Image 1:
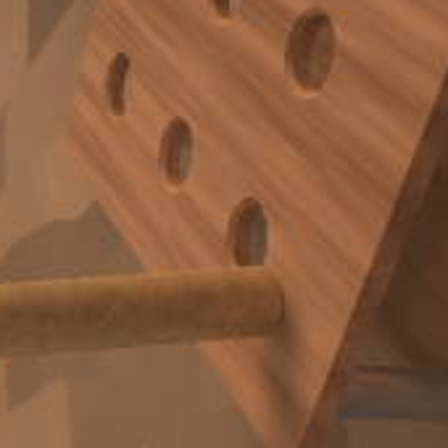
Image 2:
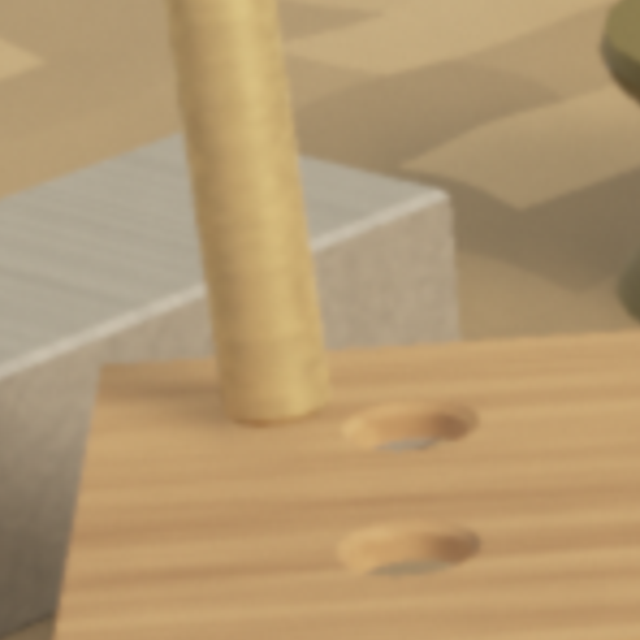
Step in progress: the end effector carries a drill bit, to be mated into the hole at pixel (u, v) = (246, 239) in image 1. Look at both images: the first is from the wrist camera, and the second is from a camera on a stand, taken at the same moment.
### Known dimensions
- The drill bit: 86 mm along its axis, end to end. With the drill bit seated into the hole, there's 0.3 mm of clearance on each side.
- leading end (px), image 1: (269, 300)
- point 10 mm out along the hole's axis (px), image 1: (148, 234)
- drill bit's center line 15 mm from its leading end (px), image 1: (116, 312)
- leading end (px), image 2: (278, 414)
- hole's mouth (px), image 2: (411, 425)
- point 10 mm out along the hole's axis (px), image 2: (399, 267)
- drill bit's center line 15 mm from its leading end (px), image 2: (243, 171)
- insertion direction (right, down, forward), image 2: [0.02, 0.94, 0.35]
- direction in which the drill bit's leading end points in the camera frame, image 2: [0.09, 0.96, 0.27]
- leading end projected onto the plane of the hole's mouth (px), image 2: (279, 420)
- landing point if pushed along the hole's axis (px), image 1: (274, 300)

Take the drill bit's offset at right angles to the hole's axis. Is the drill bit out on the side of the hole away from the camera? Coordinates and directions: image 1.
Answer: No

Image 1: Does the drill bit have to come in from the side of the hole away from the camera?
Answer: No

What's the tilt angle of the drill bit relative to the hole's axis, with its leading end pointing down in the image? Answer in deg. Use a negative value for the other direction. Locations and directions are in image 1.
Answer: -6.3

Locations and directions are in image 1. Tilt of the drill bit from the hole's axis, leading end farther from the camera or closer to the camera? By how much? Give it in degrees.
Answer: 0.6° farther

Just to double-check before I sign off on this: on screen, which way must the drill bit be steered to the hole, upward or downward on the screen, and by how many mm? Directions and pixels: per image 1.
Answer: Upward, 5.6 mm

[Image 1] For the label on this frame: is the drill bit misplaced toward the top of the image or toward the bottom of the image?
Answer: Bottom

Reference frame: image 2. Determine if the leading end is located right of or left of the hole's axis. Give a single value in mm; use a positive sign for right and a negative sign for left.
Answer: -7.7

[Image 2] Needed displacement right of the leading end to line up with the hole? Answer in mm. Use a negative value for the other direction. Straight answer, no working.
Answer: 7.7
